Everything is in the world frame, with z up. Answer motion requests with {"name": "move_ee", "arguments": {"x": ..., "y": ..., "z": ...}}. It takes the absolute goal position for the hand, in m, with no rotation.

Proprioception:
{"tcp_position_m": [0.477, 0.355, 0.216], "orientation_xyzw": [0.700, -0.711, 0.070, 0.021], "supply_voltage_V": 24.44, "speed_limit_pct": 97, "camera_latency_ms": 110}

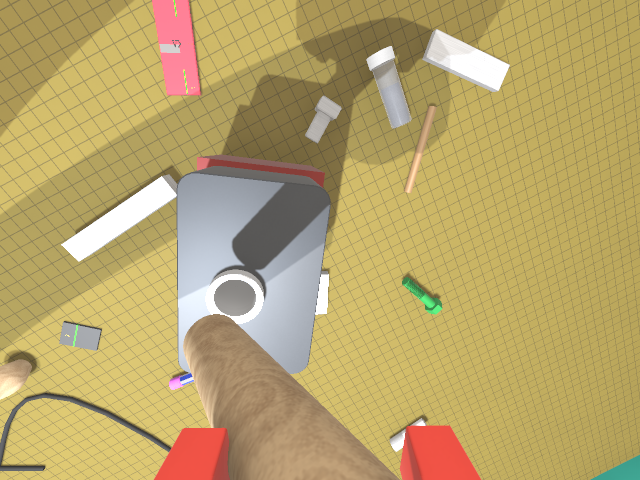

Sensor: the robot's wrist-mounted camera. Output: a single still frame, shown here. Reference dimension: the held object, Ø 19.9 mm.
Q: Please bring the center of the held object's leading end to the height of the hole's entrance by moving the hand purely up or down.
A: {"name": "move_ee", "arguments": {"x": 0.477, "y": 0.355, "z": 0.181}}

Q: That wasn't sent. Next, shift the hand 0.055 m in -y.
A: {"name": "move_ee", "arguments": {"x": 0.477, "y": 0.300, "z": 0.216}}
